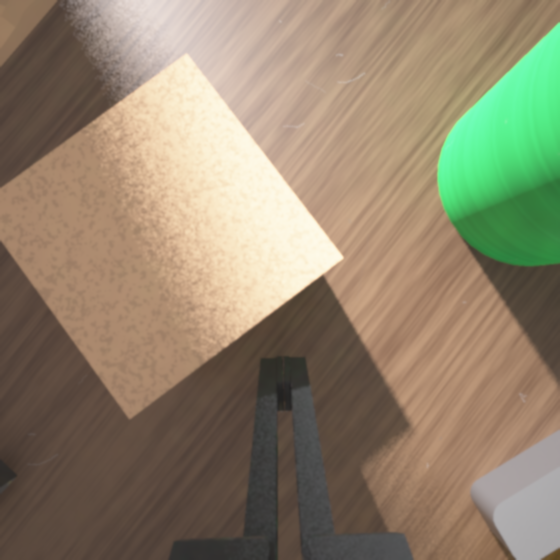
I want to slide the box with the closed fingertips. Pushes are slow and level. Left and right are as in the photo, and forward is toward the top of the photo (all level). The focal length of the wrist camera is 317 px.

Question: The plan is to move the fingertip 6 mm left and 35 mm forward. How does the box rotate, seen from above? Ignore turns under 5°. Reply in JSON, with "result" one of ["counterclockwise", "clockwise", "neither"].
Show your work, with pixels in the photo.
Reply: The push goes from [283, 369] to [267, 272].
In the photo, it goes mostly up.
The center of mass is at [185, 245]. Projected to the push's height, it's at [195, 250].
The push's line passes right of the center of mass.
Pushing up, right of the center of mass, turns it counterclockwise.
Answer: {"result": "counterclockwise"}

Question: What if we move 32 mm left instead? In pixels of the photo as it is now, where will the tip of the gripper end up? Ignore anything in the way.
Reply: [195, 368]

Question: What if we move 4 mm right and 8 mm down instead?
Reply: [294, 363]

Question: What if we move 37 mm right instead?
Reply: [386, 369]
